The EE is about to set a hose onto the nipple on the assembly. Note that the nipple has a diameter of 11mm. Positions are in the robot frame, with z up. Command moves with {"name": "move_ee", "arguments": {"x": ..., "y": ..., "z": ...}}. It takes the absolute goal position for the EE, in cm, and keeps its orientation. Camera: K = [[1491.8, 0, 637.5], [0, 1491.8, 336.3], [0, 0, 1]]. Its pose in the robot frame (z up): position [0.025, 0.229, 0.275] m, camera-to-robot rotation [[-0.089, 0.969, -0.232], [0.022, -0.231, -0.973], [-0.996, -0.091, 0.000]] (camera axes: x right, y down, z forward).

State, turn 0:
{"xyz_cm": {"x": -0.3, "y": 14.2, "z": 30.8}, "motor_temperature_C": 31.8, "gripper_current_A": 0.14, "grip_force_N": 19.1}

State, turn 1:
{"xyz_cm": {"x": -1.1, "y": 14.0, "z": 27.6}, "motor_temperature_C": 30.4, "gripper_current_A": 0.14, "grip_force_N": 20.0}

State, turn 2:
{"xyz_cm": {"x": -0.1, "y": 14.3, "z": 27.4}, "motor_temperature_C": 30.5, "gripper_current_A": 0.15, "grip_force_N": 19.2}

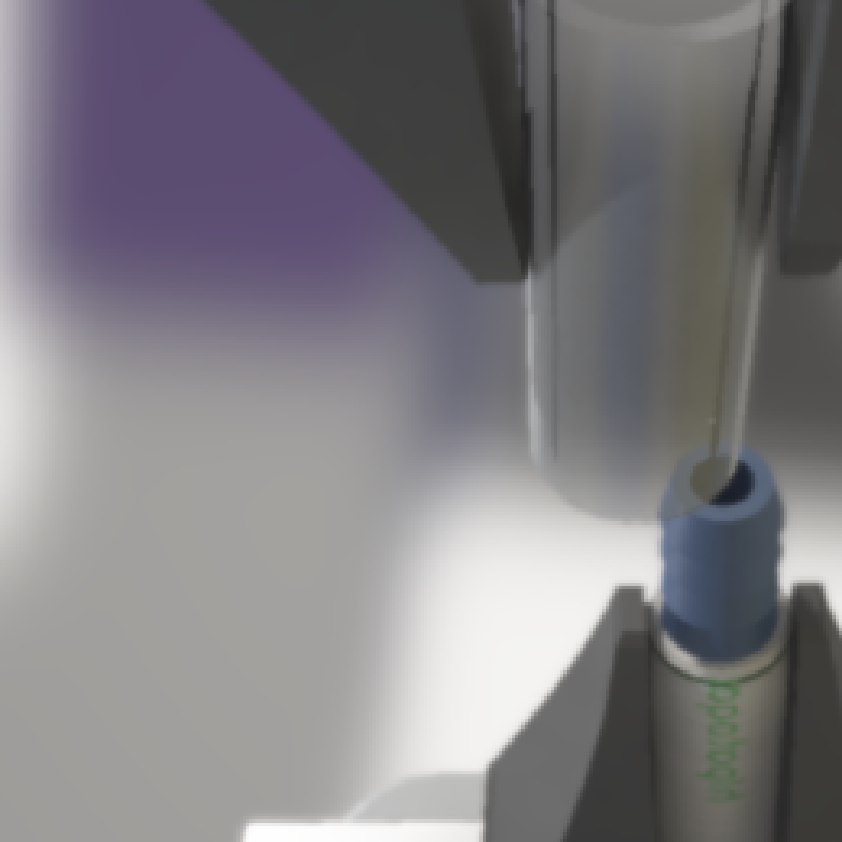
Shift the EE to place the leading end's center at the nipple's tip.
{"name": "move_ee", "arguments": {"x": -0.2, "y": 12.1, "z": 26.6}}
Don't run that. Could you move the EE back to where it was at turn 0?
{"name": "move_ee", "arguments": {"x": -0.3, "y": 14.2, "z": 30.8}}
